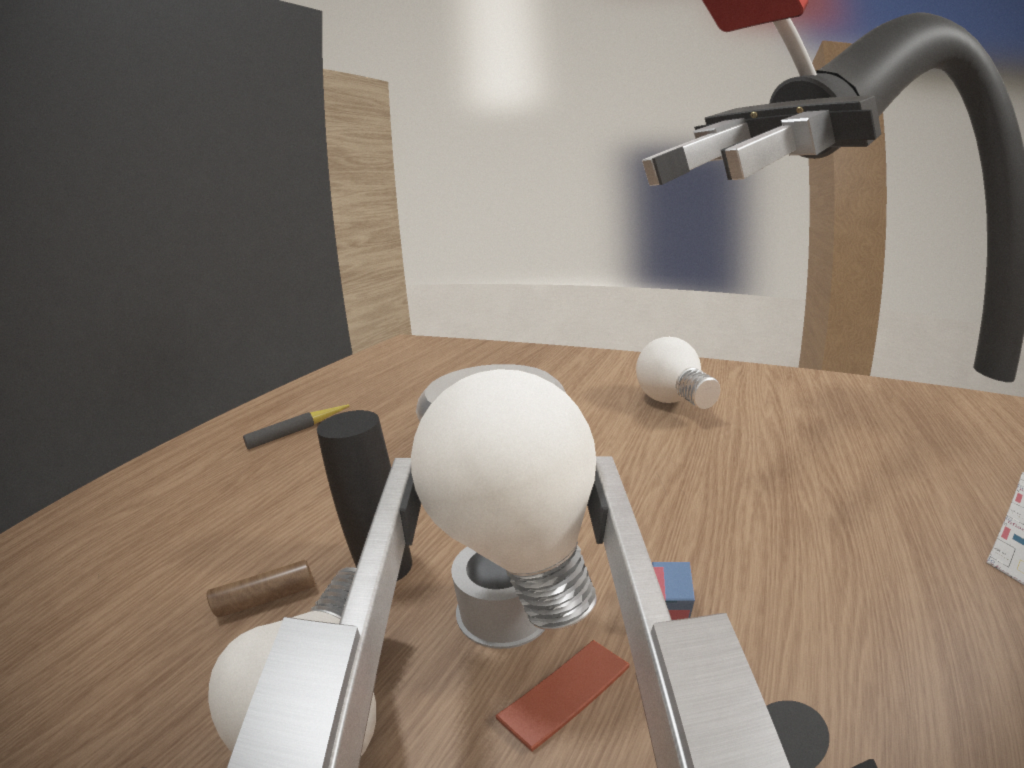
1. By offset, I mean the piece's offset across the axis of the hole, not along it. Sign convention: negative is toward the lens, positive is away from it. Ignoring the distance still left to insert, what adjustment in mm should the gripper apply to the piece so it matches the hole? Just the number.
29
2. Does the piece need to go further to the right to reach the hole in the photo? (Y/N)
N
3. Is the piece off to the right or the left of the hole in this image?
The right
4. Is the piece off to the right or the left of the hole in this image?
The right
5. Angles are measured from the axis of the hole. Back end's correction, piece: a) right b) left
a
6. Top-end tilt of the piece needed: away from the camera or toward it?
The top end needs tilting 12° toward the camera.
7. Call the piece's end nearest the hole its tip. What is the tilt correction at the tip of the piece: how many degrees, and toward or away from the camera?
12° away from the camera
